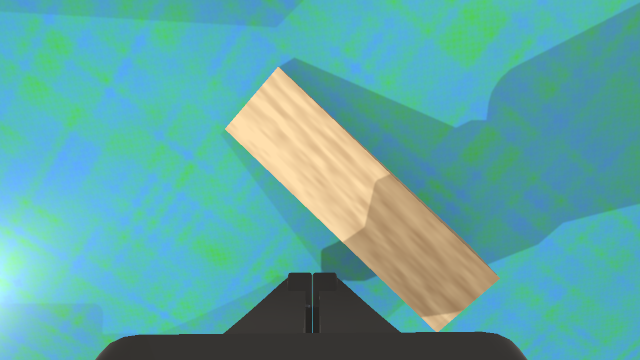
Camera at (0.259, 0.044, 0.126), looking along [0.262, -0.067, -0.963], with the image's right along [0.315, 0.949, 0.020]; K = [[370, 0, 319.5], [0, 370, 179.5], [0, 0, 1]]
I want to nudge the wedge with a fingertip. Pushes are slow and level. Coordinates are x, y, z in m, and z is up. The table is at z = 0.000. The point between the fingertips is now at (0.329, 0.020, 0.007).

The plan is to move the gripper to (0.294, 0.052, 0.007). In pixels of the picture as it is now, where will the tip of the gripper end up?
(368, 172)

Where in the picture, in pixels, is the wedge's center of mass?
(382, 219)

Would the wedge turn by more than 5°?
Yes

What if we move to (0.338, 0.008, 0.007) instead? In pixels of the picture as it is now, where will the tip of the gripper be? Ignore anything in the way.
(288, 319)
